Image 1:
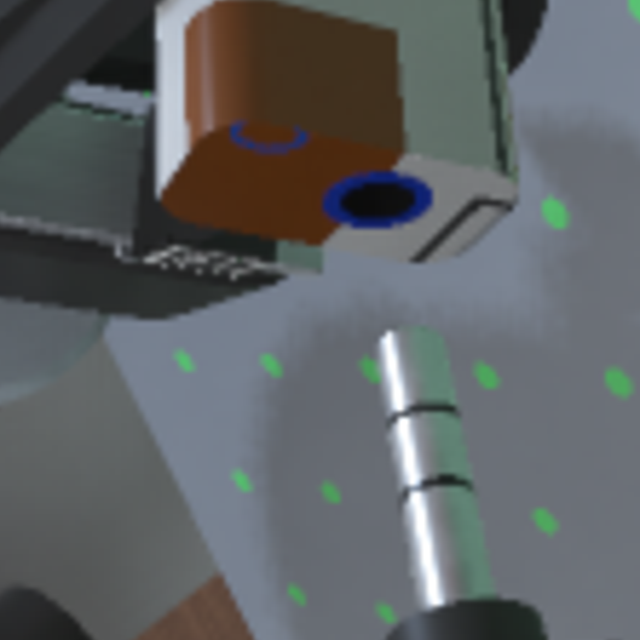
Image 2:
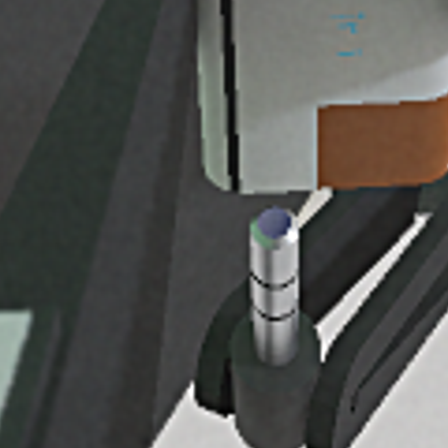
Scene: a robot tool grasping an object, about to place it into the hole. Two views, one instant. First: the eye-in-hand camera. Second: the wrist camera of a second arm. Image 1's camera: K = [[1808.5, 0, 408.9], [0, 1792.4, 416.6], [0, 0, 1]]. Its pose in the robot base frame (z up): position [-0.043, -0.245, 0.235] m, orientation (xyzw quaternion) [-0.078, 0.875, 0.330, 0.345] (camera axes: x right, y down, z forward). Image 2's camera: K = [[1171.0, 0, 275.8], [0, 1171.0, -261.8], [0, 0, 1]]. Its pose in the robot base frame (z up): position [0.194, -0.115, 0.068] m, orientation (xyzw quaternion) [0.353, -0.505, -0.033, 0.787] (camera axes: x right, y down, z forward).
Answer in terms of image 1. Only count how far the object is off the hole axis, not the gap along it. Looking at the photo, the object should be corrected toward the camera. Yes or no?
Yes
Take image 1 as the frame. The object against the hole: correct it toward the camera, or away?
toward the camera
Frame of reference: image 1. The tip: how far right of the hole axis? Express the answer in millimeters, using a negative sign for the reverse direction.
1.8
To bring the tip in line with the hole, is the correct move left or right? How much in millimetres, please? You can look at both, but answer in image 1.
1.8 mm left
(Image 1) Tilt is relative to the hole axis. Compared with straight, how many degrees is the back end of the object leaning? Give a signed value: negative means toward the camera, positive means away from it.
-8°
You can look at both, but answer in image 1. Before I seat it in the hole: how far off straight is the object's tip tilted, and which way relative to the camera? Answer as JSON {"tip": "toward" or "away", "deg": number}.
{"tip": "away", "deg": 8}
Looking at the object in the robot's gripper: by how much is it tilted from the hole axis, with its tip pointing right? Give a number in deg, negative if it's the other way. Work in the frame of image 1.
-5
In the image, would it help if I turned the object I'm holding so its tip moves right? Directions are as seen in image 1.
Yes
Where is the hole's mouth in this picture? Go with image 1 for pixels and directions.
x=378, y=200
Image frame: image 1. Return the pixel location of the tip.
x=408, y=338
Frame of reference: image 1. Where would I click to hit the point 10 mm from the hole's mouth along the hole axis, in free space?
x=385, y=297
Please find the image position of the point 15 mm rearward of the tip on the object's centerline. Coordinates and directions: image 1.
x=434, y=479
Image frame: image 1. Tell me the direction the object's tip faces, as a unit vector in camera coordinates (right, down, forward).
[-0.15, -0.84, 0.52]
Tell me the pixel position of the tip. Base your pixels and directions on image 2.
x=274, y=222
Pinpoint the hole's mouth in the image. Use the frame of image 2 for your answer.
x=300, y=133
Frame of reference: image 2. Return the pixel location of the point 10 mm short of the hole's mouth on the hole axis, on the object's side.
x=301, y=191
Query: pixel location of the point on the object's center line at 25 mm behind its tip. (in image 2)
x=275, y=328
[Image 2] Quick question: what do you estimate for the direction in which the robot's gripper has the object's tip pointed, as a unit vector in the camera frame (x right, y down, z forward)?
[0.00, -0.83, -0.56]
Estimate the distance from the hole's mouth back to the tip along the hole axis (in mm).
12.0
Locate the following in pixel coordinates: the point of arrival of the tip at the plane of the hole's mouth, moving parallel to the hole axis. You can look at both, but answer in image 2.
x=273, y=152
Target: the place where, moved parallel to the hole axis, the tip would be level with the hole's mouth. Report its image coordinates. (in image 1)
x=399, y=224
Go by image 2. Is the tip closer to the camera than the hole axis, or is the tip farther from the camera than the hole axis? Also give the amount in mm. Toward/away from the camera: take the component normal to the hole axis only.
3.3 mm closer
